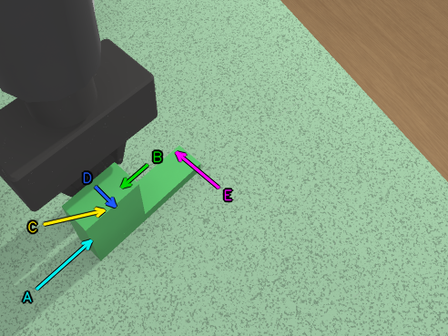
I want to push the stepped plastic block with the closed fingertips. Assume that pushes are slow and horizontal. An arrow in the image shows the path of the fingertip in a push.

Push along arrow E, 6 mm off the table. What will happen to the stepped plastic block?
It slides, and turns counterclockwise by about 25° (seen from above).
